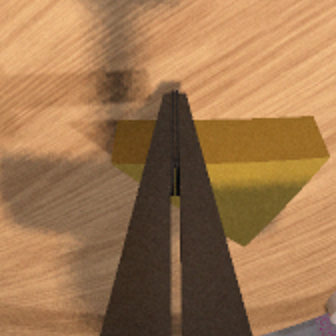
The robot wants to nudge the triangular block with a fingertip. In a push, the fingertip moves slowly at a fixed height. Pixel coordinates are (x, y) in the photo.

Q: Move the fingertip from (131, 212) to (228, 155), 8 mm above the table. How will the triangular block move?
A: It slides, and turns clockwise by about 30° (seen from above).
